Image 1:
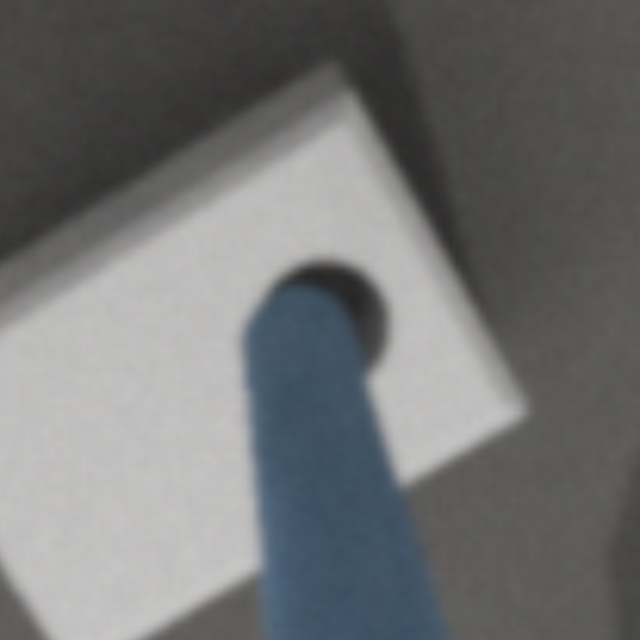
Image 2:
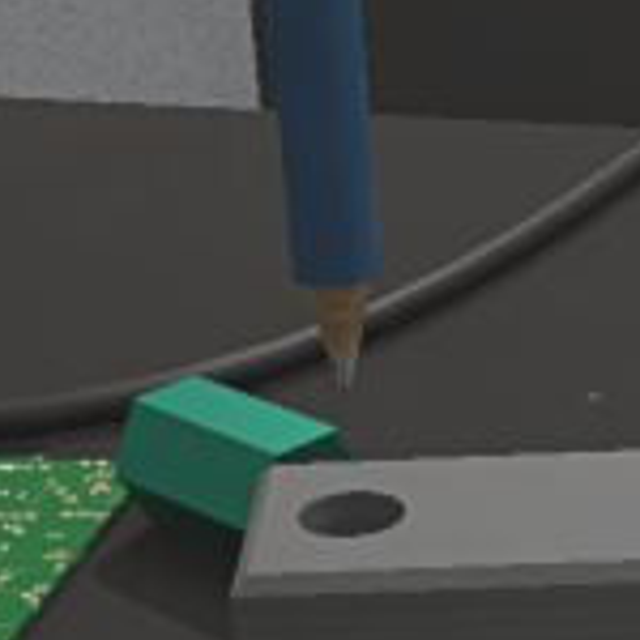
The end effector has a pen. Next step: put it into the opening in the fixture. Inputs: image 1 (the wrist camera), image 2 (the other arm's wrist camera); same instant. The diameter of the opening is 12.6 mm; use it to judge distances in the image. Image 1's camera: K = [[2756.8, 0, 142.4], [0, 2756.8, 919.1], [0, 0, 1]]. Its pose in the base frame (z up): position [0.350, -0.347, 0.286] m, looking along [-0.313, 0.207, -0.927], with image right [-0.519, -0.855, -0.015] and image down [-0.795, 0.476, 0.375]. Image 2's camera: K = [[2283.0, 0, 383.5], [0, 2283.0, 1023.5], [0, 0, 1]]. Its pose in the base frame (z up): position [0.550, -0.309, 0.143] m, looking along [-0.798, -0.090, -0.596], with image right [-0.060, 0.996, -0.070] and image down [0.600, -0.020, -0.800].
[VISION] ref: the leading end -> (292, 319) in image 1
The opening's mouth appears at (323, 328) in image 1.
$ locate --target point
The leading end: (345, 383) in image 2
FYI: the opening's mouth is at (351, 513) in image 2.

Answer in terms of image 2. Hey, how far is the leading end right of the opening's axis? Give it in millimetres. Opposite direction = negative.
0.6
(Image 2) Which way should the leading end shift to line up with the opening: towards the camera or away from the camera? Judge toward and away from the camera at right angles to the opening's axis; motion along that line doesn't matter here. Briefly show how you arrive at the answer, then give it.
Leading end at (345, 383), opening at (351, 513)
Gap along the axis ≈ 17.4 mm
Pushed straight in, it lands at (358, 532)
Its miss has a component of 18.9 px towards the camera
Scale that way ≈ 3.69 px/mm
Offset = 18.9 / 3.69 = 5.1 mm
=> Away
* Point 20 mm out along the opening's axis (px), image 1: (334, 370)
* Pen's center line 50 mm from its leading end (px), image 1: (317, 445)
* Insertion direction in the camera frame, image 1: [0.02, -0.38, 0.93]
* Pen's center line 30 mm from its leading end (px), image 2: (321, 95)
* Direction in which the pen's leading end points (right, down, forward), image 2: [0.07, 0.80, 0.60]
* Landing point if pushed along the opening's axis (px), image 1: (285, 286)
